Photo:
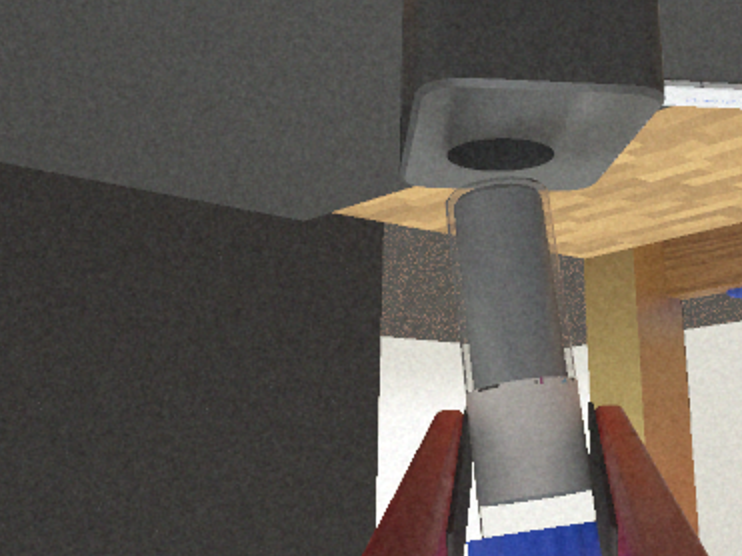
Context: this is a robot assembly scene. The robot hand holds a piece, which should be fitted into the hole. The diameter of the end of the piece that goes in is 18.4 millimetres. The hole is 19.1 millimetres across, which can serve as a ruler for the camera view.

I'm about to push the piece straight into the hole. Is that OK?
No. Swing the piece's rear end 6° left and 3° away from the camera, pivoting on its leading end. Move the piece 1 mm right and 2 mm toward the camera. Then push it straight in.

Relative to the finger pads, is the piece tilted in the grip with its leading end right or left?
Left
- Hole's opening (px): x=500, y=155
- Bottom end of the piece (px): x=496, y=193
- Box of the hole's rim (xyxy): [446, 138, 554, 171]
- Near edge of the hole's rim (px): x=500, y=138
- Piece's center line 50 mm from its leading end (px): x=535, y=491
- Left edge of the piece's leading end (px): x=449, y=199
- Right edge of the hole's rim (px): x=554, y=154
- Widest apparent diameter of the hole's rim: 108 px
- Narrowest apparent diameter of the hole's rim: 33 px
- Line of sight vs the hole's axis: 72°
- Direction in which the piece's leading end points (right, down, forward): [-0.14, -0.91, 0.39]
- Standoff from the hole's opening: 6 mm
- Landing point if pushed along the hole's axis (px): x=495, y=158
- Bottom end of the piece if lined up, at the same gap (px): x=501, y=190
